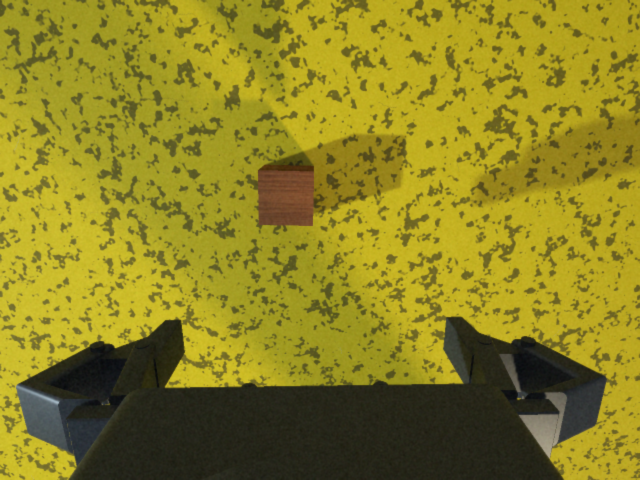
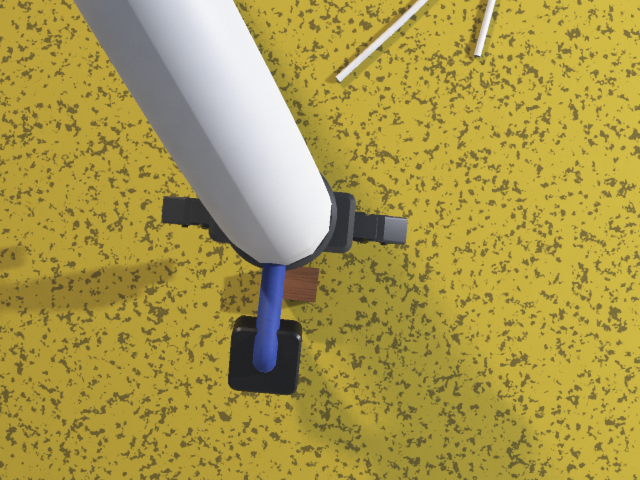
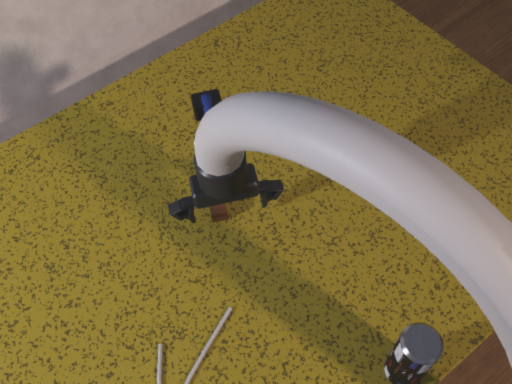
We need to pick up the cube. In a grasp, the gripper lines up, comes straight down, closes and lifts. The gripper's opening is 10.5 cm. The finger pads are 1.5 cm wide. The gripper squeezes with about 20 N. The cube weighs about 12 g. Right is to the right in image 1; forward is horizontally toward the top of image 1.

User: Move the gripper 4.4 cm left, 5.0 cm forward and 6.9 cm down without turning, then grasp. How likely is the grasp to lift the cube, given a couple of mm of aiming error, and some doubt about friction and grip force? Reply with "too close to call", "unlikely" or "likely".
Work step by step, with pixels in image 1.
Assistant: Open fingertips: (130, 186) and (329, 184)
Their height above the table: 1.2 cm
Way in: clear.
The fingers overlap it by 1.6 cm from their tips.
Width at the pads: 2.7 cm
Once gripped, the pads press on it head-on.
Weight: about 12 g
Center of mass: (287, 194), 0.4 cm horizontally from the middle of where it's gripped
The pads can hold that.
Answer: likely

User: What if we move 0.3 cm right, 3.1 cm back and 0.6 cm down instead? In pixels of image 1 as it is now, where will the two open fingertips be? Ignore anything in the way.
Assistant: (201, 392) and (440, 388)

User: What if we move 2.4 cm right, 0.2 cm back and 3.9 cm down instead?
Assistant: (256, 299) and (466, 297)
